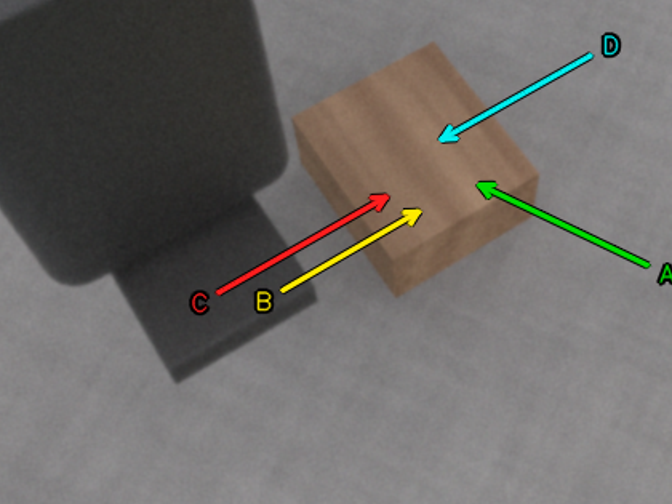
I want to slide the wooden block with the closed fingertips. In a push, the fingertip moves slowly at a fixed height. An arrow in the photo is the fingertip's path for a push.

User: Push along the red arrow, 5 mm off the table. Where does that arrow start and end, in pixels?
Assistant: From [218, 292] to [385, 197]

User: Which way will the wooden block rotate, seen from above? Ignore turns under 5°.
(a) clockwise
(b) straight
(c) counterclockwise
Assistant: b
